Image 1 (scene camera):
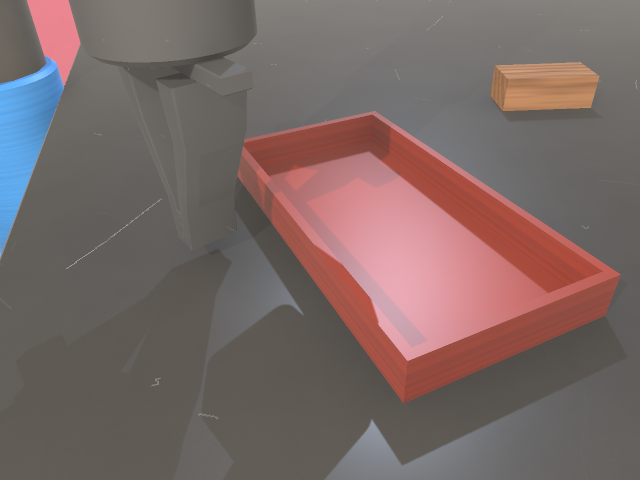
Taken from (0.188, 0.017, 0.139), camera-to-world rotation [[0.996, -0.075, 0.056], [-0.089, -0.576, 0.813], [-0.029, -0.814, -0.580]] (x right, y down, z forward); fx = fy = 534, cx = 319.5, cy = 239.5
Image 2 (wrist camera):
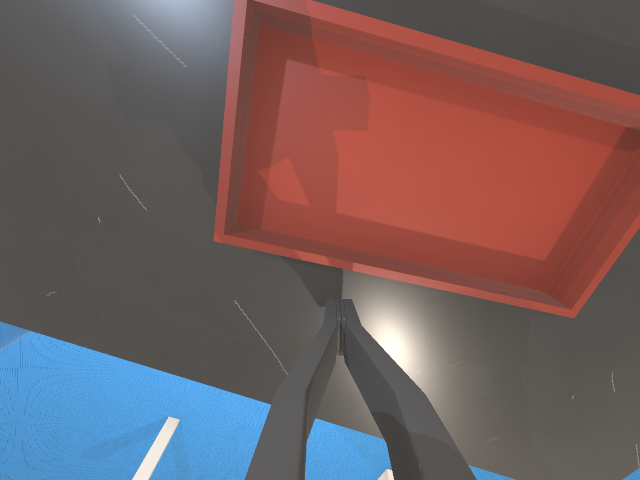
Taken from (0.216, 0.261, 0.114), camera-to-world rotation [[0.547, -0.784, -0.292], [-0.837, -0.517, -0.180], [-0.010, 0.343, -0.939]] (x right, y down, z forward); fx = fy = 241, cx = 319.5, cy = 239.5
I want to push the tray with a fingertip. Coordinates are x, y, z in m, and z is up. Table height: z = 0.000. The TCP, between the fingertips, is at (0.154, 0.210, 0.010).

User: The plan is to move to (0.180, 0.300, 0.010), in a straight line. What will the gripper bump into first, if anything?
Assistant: The tray

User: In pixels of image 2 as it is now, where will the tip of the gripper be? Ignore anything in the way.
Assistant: (198, 175)
